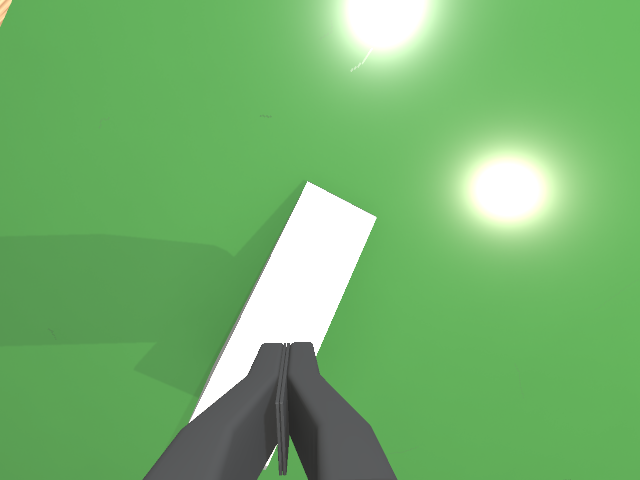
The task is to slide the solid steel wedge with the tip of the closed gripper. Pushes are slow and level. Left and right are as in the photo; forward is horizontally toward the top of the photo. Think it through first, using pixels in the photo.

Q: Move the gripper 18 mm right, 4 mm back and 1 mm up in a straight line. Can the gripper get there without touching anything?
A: Path of the gripper's tip: (288, 372) to (344, 384)
Height above the table: 59 mm to 59 mm
Nothing is in the way.
Answer: Yes.
